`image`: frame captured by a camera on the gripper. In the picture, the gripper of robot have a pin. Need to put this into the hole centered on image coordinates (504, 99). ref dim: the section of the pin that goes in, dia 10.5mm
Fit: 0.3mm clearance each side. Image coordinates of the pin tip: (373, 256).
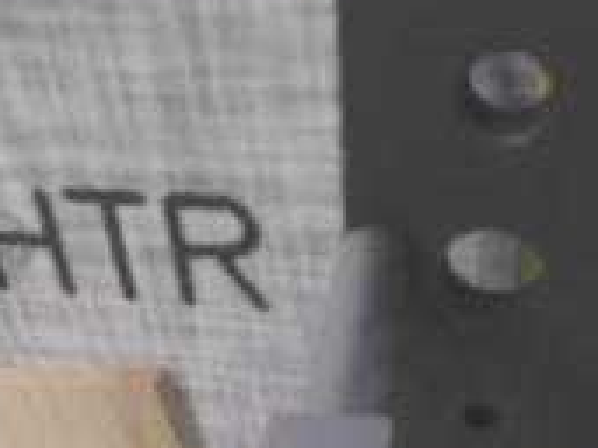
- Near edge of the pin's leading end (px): (380, 230)
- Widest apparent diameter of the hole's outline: 87 px
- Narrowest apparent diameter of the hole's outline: 84 px
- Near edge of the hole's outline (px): (518, 57)
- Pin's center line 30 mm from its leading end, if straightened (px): (327, 390)
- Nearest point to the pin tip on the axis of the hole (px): (503, 105)
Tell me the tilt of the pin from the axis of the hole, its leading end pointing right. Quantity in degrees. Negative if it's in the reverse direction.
-4.8
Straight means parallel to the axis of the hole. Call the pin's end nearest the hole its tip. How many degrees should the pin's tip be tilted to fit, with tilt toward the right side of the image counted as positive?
4.8°
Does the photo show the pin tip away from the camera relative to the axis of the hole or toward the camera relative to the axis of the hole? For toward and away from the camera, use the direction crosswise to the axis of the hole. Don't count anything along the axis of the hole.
Away
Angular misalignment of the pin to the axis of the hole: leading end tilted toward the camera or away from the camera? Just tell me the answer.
Toward
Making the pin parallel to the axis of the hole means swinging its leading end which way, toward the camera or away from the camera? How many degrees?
Away, 1.8°
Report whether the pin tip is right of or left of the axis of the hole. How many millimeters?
Left, 11 mm
